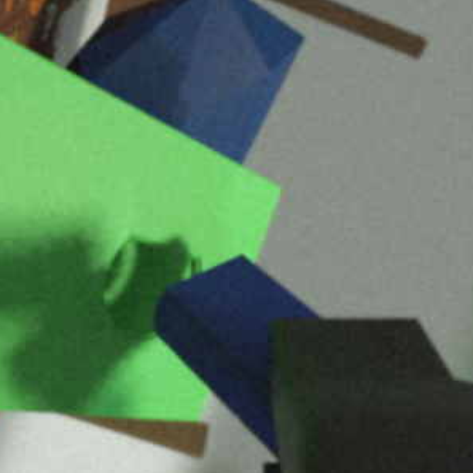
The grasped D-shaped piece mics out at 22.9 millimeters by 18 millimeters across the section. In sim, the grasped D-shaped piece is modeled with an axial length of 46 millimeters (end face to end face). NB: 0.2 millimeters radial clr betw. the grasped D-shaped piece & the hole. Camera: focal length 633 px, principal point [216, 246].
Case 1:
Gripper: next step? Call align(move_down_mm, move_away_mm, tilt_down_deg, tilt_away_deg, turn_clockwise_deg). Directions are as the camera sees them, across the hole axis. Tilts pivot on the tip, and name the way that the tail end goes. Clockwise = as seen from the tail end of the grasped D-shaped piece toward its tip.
align(1.0, -2.9, -16, -9, 35)
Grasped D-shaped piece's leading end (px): [201, 295]
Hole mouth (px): [155, 281]
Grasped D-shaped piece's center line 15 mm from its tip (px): [254, 343]
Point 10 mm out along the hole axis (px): [189, 296]

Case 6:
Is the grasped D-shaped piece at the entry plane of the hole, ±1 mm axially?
No
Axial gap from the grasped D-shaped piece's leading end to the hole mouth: 1.02 cm
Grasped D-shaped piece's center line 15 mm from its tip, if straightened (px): [259, 320]
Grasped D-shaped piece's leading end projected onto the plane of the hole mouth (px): [167, 281]
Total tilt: 19 deg
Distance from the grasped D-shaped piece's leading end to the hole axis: 0.31 cm
